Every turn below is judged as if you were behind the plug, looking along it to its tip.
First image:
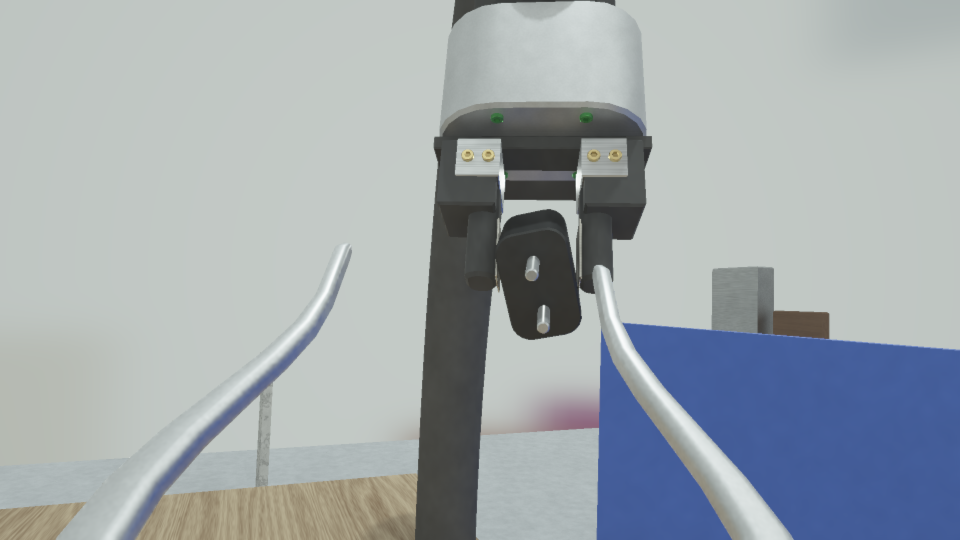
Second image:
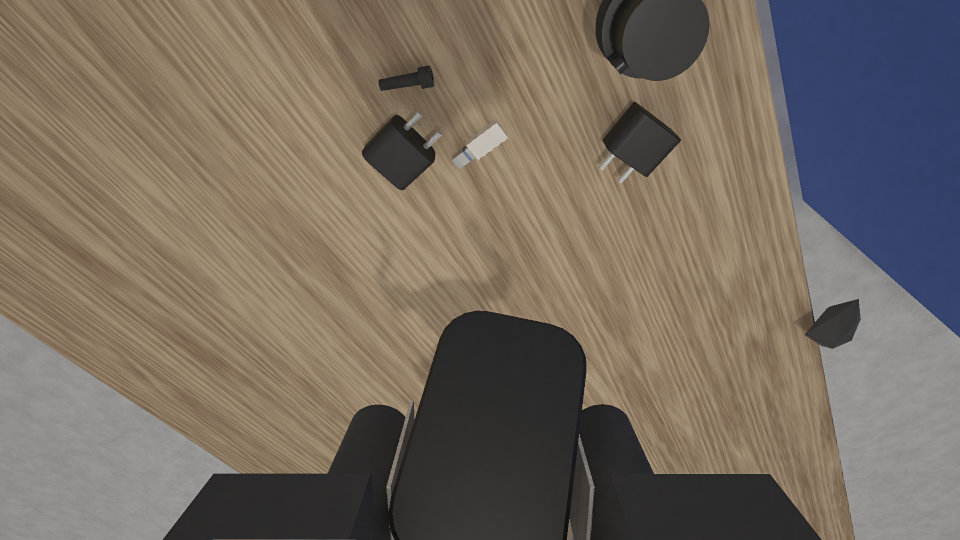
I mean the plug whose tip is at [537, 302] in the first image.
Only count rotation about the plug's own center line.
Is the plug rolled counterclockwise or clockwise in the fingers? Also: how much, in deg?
13 degrees clockwise
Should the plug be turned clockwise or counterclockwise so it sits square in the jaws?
Counterclockwise
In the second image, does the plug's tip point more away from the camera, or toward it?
Away
